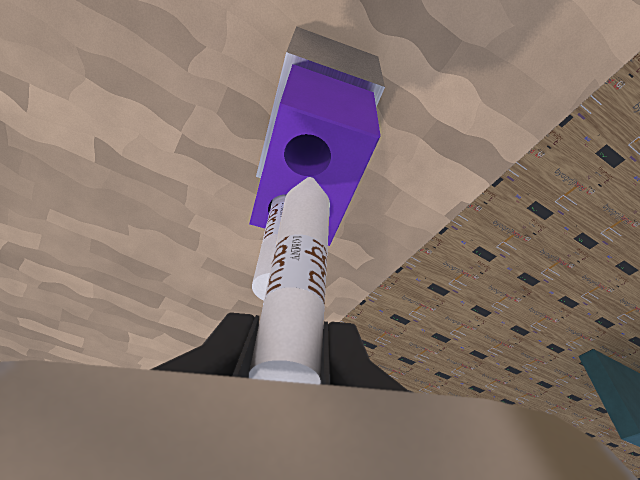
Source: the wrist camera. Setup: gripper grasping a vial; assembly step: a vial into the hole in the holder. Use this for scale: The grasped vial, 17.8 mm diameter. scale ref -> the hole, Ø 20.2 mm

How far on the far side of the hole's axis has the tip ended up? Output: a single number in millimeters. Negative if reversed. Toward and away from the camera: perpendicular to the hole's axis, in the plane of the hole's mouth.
7
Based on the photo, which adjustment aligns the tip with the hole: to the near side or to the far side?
Near side
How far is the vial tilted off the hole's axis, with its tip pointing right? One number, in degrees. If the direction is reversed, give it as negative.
0
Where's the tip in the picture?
[310, 181]
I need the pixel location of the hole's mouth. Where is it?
[307, 156]
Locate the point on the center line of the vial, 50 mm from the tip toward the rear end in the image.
[299, 265]
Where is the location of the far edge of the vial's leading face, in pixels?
[309, 185]
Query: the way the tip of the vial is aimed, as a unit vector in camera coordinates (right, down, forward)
[0.05, -0.66, 0.75]
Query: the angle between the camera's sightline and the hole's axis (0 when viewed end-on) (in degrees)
29°
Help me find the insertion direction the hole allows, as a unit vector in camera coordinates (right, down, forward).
[0.05, -0.66, 0.75]
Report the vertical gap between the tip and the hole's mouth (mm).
9 mm
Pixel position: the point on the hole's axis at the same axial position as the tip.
[305, 167]
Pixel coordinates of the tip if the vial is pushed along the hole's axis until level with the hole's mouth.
[311, 170]
